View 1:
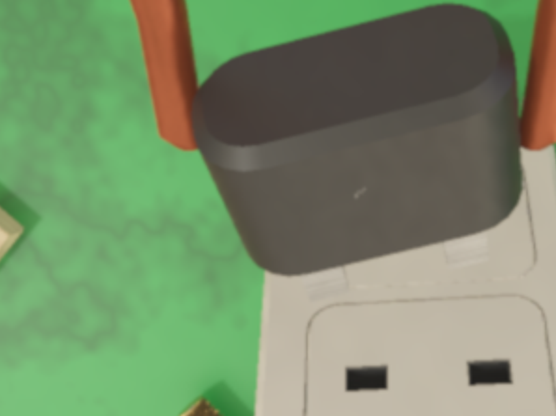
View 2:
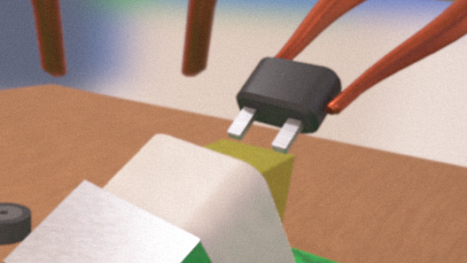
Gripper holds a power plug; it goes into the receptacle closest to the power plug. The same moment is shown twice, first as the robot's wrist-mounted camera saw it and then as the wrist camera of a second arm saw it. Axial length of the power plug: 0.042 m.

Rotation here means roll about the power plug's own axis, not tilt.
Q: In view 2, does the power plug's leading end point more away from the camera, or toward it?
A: toward
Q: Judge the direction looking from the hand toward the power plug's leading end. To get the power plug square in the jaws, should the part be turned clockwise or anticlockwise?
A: clockwise
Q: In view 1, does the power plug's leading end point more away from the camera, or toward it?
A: away
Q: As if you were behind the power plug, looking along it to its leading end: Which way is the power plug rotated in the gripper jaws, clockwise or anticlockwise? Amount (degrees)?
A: anticlockwise, 9.2°
